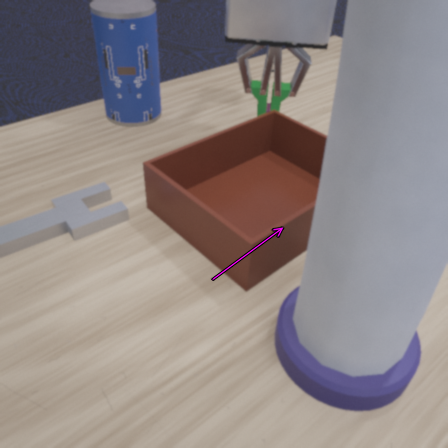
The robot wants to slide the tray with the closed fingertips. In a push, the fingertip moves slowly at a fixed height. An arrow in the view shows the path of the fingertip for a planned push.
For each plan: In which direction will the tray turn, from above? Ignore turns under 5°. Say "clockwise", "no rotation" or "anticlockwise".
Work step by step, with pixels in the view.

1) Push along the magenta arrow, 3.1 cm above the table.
Center of mass: (261, 193)
Path: (212, 279) to (282, 228)
Looking along the push, its line passes 5.1 cm right of the center of mass.
Pushing on the right turns it counterclockwise.
Answer: anticlockwise
